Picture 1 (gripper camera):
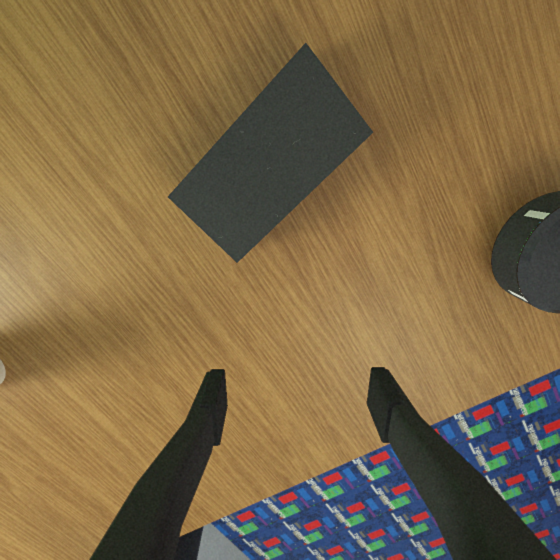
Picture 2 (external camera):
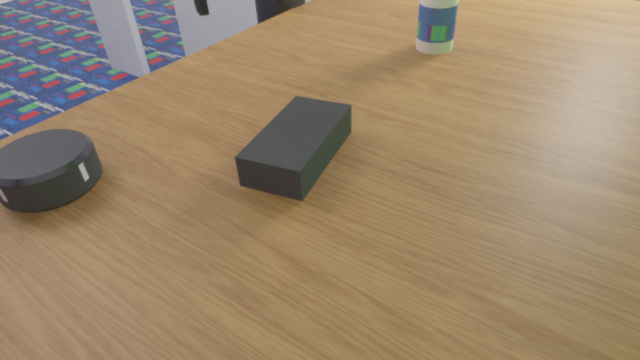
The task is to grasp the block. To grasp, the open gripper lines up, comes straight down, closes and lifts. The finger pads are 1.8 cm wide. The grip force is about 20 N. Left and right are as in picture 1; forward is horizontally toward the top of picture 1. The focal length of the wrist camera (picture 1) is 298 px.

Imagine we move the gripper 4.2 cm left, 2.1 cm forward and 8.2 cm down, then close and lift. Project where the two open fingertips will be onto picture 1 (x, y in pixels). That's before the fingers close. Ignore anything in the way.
(180, 279) and (273, 278)

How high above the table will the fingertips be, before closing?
3.4 cm

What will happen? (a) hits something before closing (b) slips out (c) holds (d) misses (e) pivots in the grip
d

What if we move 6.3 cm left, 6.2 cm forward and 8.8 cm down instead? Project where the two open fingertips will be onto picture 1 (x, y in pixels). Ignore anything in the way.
(142, 217) and (241, 217)

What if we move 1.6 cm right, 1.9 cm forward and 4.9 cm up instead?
(256, 455) and (489, 451)

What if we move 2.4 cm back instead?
(229, 428) and (363, 426)

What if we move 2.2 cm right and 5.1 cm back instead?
(276, 470) and (400, 467)

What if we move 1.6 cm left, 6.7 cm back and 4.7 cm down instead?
(219, 421) and (313, 419)

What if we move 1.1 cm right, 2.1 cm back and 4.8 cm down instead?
(257, 361) and (358, 360)

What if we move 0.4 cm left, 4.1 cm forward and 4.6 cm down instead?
(226, 266) and (342, 265)

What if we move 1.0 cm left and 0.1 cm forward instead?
(203, 385) and (345, 383)
